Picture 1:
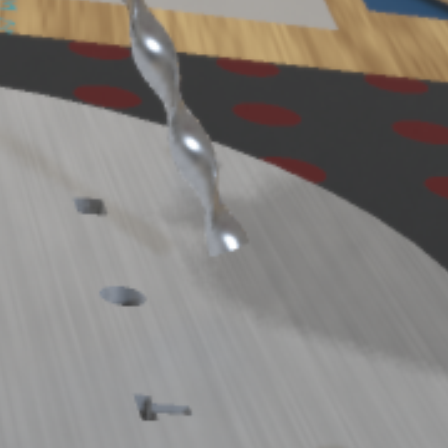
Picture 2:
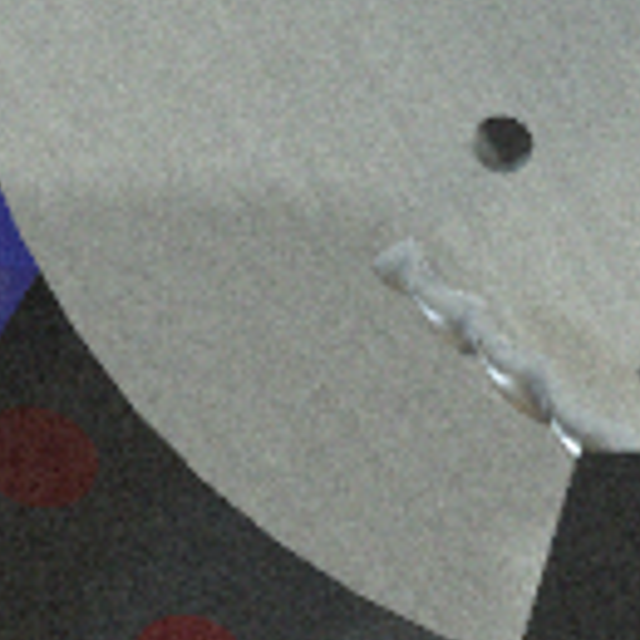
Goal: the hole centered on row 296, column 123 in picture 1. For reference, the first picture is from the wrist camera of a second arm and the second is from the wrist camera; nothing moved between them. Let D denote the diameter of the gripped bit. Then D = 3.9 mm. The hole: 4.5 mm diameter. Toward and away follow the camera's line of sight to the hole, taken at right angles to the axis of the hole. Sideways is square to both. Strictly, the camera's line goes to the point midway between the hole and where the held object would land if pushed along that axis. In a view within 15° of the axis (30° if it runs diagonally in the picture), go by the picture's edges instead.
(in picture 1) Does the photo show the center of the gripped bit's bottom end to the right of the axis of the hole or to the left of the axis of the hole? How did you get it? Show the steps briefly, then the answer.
Leading end at (230, 249), hole at (123, 296)
Gap along the axis ≈ 4.8 mm
Pushed straight in, it lands at (220, 295)
Its miss has a component of 96.0 px to the right
Scale that way ≈ 10.69 px/mm
Offset = 96.0 / 10.69 = 9.0 mm
Answer: Right
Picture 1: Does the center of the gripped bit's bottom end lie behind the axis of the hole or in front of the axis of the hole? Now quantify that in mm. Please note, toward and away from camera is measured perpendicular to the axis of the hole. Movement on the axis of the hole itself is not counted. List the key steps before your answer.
Picture 1: leading end at (230, 249), hole at (123, 296)
Picture 2: leading end at (393, 256), hole at (502, 144)
Let g be the gap along the axis, d the offset away from picture 1's camera, and s the offset to the right in picture 1
s ≈ 9.0 mm
In picture 1 it looks 6.0 mm out along the axis: 0.92 g + 0.4 d - 0.01 s = 6.0
In picture 2 it looks 9.8 mm out along the axis: 0.38 g + 0.75 d + 0.53 s = 9.8
Solving: g = 4.7 mm, d = 4.3 mm
Answer: Behind, 4.3 mm
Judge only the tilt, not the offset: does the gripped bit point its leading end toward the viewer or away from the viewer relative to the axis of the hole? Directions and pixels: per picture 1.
Toward
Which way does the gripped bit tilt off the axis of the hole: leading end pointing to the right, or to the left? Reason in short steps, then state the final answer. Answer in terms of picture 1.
Leading end at (230, 249)
20 mm back along its center line: (153, 49)
If it were straight, that would be at (270, 43)
The difference has a component of 114.7 px to the left
At about 11.11 px/mm, that's 114.7 / 11.11 = 10.3 mm
Its back end leans asin(10.3 / 20) = 31° that way, so its leading end points to the right
Answer: Right
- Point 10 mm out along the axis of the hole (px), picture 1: (140, 197)
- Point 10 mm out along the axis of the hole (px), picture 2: (485, 199)
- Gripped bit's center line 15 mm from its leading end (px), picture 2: (490, 344)
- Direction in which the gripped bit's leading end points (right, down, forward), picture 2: [-0.57, -0.40, 0.72]
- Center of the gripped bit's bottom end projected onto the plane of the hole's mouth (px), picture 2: (404, 229)
